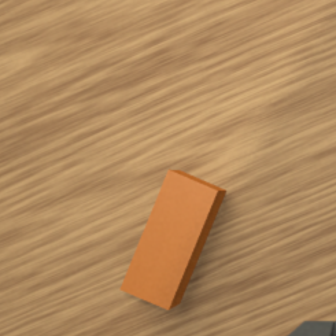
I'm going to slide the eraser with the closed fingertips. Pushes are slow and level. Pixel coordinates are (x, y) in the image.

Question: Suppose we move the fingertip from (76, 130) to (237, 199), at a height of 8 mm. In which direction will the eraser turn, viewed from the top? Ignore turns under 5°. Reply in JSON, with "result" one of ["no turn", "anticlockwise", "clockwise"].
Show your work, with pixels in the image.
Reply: In the image, it goes mostly right.
The center of mass is at (174, 239).
The push's line passes above the center of mass.
Pushing right, above the center of mass, turns it clockwise.
Answer: {"result": "clockwise"}
